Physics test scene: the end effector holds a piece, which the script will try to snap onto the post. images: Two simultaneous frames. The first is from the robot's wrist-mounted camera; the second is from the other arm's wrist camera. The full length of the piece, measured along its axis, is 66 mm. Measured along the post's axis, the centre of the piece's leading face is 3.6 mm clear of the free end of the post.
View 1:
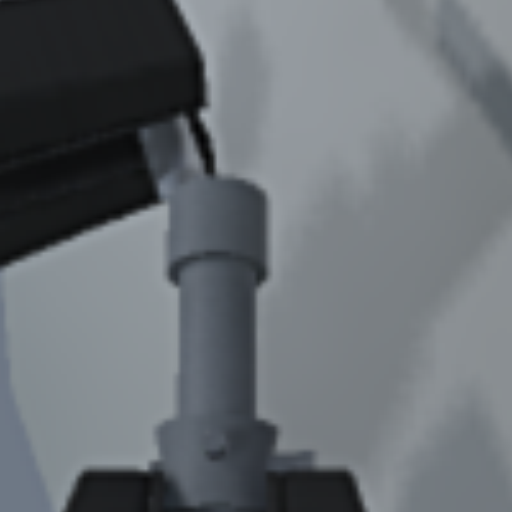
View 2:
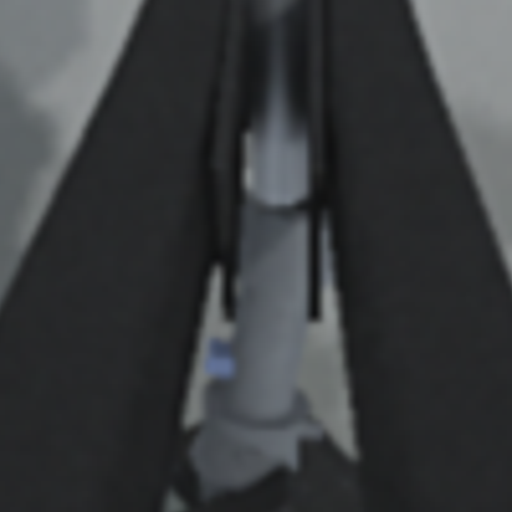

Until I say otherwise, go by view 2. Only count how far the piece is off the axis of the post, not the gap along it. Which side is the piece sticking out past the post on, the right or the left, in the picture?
right

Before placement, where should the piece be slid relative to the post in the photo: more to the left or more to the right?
It should be slid more to the left.

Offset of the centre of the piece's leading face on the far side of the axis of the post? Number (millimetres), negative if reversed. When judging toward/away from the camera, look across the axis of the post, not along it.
3.5

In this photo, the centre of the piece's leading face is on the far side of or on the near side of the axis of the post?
Far side

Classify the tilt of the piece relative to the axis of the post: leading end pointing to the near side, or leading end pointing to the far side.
Far side

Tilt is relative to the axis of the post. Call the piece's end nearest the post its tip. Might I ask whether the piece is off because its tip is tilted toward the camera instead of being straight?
No

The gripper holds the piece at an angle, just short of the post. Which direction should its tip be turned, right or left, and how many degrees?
Left, 9.8 degrees

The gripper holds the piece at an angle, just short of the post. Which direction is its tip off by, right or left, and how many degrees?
Right, 9.8 degrees
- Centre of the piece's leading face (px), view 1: (218, 199)
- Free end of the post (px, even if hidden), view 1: (185, 193)
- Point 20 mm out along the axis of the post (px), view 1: (228, 315)
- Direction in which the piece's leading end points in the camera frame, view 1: [-0.01, -0.85, 0.52]
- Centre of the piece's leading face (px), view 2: (294, 199)
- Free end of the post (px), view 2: (280, 195)
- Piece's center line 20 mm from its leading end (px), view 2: (269, 332)
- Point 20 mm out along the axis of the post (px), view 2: (282, 307)
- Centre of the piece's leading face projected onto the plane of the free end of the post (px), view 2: (294, 177)
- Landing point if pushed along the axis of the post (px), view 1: (210, 179)

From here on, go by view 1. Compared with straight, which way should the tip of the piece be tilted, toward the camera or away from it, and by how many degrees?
Away from the camera, 7.3°

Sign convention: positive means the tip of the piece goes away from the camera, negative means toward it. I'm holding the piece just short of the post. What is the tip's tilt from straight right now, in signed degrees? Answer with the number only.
-7.3
